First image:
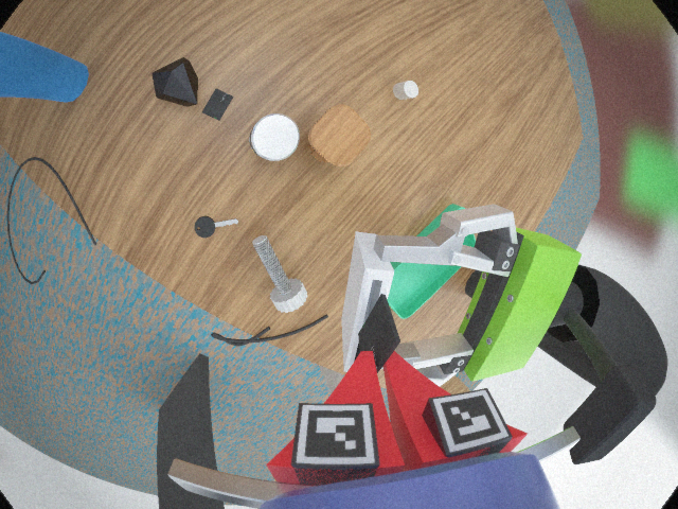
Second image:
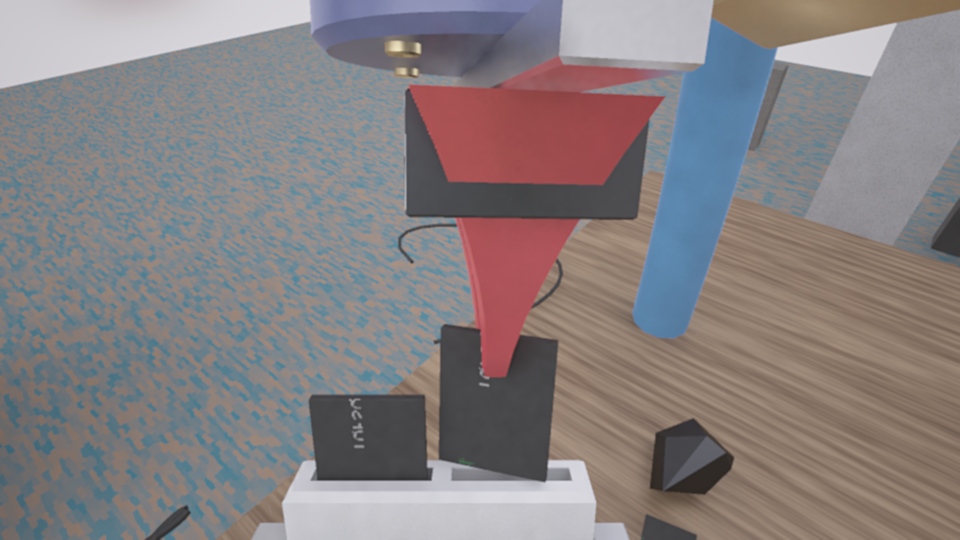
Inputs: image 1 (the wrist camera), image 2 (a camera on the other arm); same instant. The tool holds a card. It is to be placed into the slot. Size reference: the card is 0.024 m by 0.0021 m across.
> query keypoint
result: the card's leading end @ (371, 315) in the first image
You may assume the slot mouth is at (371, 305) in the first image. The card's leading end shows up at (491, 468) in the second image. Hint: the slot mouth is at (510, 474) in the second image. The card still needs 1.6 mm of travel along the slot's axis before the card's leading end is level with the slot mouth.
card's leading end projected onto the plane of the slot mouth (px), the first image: (370, 312)

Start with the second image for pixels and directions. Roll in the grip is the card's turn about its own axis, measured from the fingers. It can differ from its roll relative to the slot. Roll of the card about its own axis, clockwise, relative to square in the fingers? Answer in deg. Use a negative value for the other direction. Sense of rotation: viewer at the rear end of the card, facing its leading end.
22.8
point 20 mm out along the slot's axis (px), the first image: (378, 334)

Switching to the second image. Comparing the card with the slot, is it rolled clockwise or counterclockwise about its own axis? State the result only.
clockwise

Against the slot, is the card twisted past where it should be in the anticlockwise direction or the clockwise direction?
clockwise

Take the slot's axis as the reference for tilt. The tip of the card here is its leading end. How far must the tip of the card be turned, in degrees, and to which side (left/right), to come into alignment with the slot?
2.0 degrees, right

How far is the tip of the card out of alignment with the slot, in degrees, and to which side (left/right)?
2.0 degrees, left
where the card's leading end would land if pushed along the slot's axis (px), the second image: (491, 475)

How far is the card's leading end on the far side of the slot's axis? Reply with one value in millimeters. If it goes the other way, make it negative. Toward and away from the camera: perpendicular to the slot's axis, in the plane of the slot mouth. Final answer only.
-0.5
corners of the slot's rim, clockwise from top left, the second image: (451, 467), (569, 467), (572, 480), (450, 480)
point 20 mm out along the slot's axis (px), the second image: (512, 393)
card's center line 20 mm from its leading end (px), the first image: (377, 343)

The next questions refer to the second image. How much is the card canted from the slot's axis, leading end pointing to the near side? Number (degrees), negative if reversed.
1.0
